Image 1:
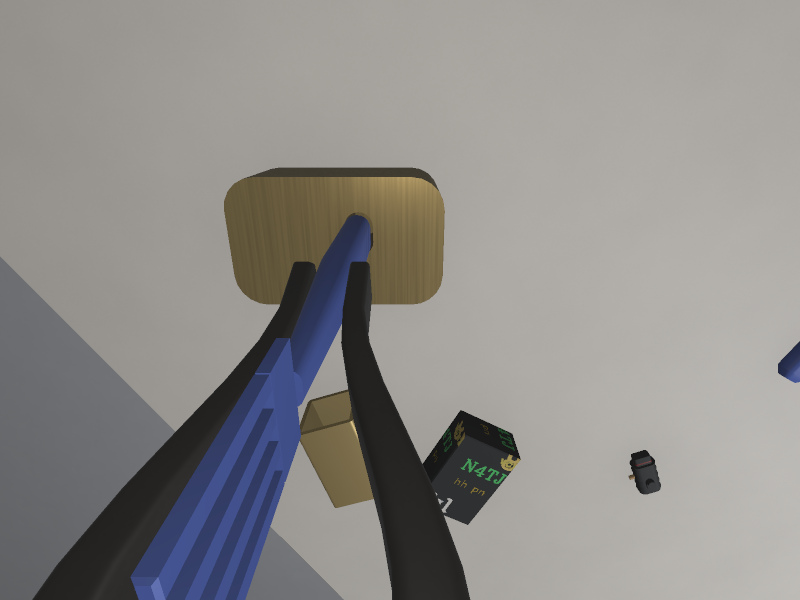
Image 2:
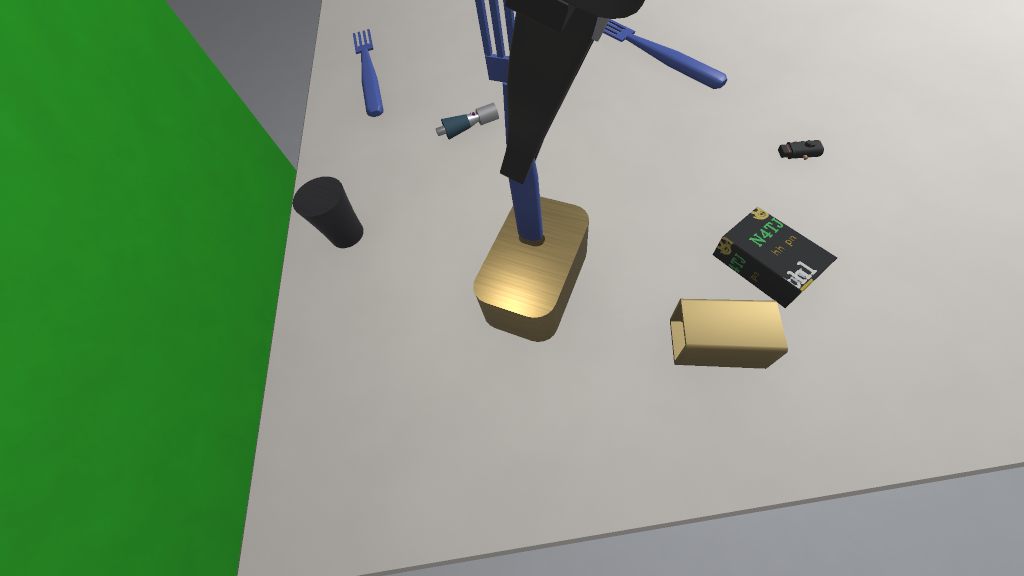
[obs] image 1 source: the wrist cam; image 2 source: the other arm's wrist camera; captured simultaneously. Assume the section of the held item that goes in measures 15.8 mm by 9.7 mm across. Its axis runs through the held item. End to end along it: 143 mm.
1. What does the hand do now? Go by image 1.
It's lined up and straight, so push it straight in.
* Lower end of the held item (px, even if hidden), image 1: [358, 233]
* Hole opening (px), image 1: [359, 234]
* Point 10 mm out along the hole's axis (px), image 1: [356, 240]
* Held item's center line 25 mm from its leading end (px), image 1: [350, 251]
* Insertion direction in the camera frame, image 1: [0.00, -0.38, 0.93]
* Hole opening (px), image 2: [531, 238]
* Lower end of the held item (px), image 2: [530, 236]
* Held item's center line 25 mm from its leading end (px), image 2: [527, 210]
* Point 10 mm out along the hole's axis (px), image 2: [530, 228]
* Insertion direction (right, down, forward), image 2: [0.11, 0.48, 0.87]
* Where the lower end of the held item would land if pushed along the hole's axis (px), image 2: [531, 237]
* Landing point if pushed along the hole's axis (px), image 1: [359, 232]
